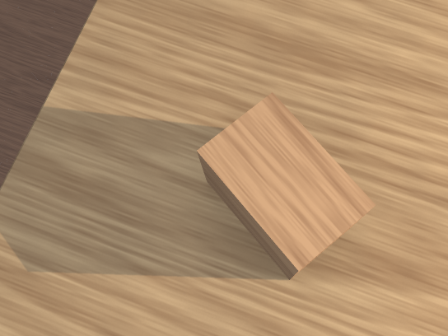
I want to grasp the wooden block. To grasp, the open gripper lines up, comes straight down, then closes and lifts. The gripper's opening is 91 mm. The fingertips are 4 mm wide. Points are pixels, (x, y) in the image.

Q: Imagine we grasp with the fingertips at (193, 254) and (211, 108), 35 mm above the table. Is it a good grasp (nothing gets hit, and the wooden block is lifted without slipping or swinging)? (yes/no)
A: no
